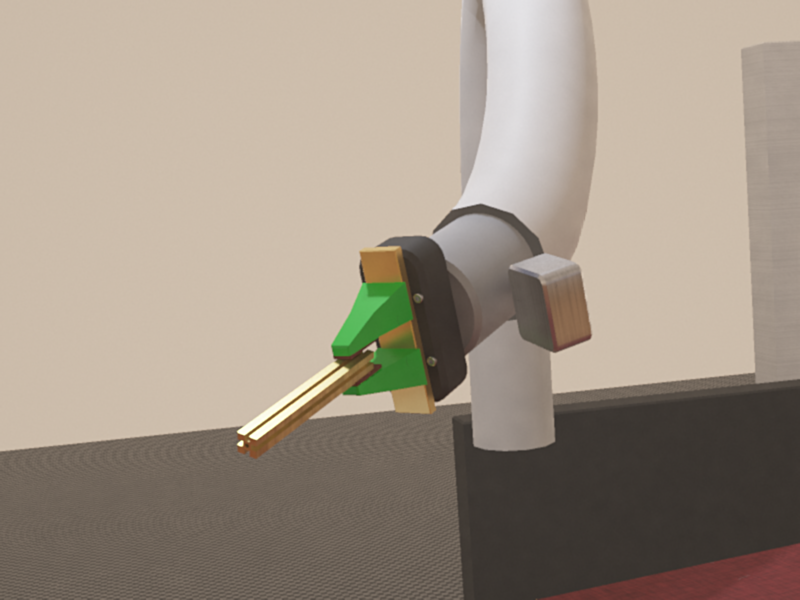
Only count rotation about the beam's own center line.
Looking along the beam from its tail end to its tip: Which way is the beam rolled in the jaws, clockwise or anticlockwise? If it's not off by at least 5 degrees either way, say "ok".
Anticlockwise
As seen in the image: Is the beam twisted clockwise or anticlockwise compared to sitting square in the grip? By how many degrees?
Clockwise, 17.4 degrees
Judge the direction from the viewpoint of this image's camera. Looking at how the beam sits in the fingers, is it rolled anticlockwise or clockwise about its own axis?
Clockwise
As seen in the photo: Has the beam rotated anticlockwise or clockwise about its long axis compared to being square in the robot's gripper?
Clockwise
